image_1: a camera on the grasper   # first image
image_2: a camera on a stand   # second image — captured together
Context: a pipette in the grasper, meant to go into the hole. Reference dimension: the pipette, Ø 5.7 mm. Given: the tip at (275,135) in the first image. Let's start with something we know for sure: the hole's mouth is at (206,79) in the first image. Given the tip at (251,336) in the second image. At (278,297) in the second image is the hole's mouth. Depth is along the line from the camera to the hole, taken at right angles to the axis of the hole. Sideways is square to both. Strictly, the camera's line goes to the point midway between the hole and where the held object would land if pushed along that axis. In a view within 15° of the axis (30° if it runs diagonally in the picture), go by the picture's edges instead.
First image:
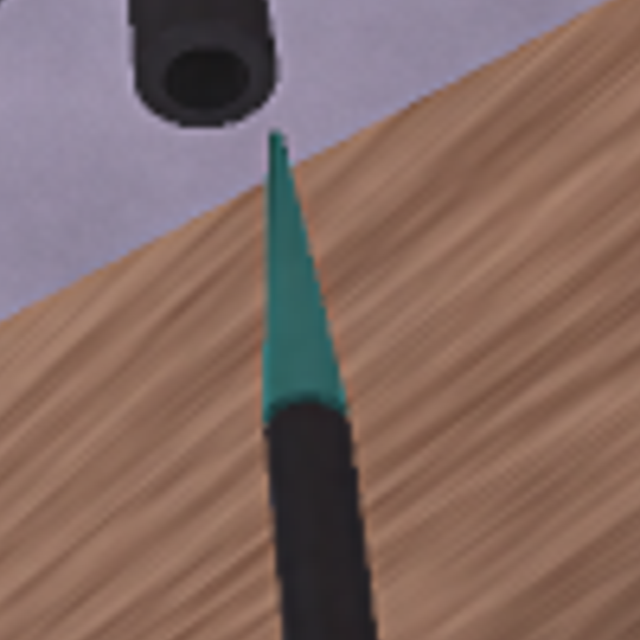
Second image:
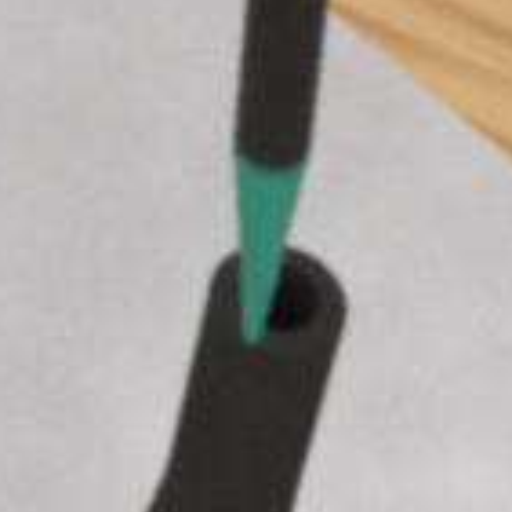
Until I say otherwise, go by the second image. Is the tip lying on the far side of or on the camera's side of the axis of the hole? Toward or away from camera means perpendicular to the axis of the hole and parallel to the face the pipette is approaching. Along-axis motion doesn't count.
camera's side
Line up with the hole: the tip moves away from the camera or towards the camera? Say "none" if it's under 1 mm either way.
away
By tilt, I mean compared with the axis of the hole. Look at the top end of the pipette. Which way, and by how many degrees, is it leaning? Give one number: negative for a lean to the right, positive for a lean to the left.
+5°
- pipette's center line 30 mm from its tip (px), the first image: (314,488)
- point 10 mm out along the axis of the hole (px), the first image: (217,174)
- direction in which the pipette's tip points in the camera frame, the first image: [0.00, -0.65, 0.76]
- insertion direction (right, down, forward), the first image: [-0.02, -0.59, 0.81]
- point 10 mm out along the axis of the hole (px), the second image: (297,224)
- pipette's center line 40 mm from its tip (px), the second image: (285,16)
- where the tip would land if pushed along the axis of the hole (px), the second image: (247,354)
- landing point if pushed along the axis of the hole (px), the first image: (272,113)
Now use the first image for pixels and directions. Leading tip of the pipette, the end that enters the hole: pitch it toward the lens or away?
Away
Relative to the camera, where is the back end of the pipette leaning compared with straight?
Away from the camera
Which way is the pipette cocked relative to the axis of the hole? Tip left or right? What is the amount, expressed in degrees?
right, 2°
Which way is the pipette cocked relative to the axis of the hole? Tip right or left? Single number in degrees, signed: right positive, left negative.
2
